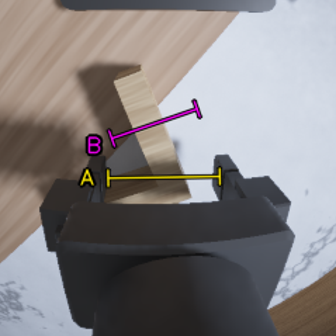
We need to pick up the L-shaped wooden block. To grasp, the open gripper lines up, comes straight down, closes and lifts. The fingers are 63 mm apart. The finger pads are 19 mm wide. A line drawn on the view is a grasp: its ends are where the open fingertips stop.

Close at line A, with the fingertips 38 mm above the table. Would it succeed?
No
